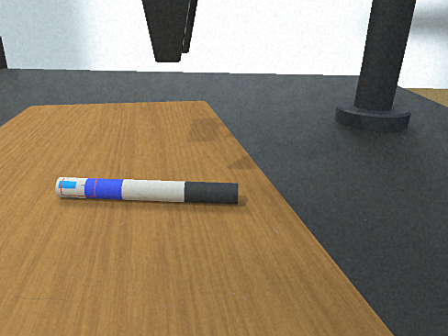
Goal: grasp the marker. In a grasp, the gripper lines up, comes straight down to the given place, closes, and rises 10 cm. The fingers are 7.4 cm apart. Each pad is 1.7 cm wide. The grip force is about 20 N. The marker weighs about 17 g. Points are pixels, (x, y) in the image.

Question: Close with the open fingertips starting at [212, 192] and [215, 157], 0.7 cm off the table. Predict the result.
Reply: A finger hits the marker on the way in.
